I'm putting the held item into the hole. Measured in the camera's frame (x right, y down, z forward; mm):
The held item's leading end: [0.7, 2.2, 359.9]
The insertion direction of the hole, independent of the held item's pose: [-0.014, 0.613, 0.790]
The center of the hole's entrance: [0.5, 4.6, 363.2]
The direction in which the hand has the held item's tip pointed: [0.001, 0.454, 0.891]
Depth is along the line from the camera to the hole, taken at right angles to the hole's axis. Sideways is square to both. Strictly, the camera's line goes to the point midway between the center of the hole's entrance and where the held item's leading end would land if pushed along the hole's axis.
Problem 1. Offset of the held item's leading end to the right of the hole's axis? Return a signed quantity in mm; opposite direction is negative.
0.1
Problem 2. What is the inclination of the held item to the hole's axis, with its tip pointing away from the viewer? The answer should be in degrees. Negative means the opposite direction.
11
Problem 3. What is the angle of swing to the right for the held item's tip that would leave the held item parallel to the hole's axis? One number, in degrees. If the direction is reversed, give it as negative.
-1
